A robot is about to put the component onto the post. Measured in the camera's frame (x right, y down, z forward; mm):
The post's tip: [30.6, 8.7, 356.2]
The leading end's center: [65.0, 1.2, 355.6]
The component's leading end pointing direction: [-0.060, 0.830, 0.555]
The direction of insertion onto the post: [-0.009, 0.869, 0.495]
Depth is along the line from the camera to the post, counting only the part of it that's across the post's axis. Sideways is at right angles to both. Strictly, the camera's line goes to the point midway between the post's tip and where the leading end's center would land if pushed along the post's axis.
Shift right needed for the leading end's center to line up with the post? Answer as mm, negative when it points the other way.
-33.4
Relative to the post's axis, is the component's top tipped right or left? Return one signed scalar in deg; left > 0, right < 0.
-3.5
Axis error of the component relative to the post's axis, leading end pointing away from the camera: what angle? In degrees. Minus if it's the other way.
3.6
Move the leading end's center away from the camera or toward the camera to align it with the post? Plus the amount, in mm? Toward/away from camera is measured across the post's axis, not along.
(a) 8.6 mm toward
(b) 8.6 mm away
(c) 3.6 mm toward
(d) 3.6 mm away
a
